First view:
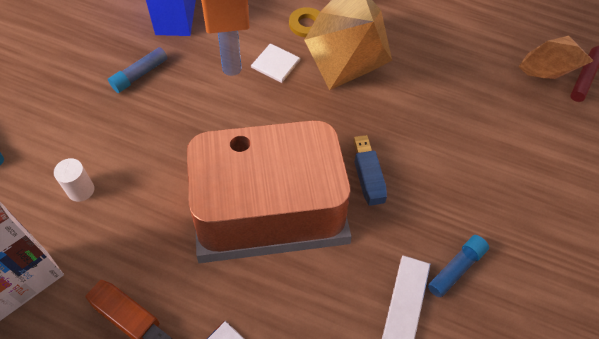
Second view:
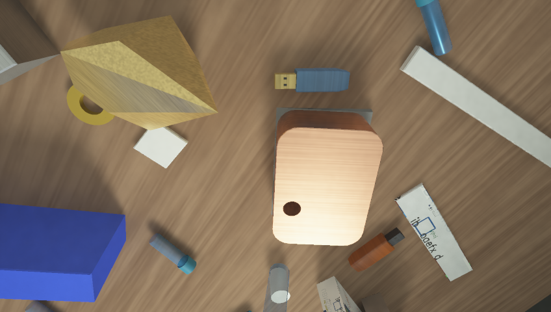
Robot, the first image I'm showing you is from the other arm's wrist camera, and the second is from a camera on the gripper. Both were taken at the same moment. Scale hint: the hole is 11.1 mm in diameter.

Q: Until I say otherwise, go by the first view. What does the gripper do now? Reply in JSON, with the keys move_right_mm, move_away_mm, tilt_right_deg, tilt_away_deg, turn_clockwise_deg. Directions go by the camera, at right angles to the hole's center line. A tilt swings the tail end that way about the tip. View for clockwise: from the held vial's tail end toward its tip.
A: {"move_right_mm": -0.2, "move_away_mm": -7.5, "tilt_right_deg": 0, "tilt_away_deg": -6, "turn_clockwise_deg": 0}
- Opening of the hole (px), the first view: (240, 143)
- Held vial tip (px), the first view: (232, 70)
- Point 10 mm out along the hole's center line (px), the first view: (238, 131)
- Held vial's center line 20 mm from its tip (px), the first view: (228, 34)
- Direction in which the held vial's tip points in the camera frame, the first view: [0.00, 0.68, 0.74]
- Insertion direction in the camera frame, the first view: [-0.01, 0.60, 0.80]
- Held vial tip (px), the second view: (279, 269)
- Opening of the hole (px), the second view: (291, 208)
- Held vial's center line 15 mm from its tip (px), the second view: (276, 298)
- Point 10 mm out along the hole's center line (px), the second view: (292, 219)
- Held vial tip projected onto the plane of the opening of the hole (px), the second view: (279, 208)
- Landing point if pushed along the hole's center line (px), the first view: (239, 133)
